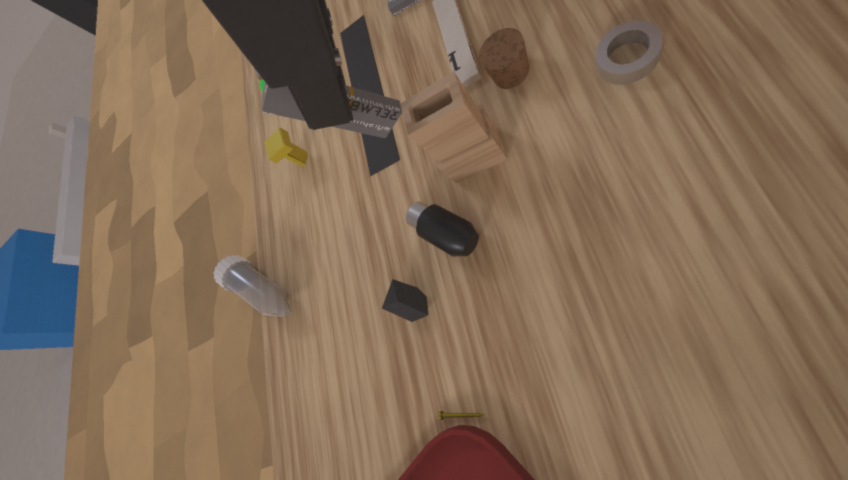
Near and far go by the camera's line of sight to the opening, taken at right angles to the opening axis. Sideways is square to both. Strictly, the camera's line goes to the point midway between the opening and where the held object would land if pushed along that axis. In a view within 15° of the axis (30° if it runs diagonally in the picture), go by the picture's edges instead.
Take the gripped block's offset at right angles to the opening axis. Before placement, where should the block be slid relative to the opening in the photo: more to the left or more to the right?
It should be slid more to the right.
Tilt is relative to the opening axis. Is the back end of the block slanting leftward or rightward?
It slants leftward.
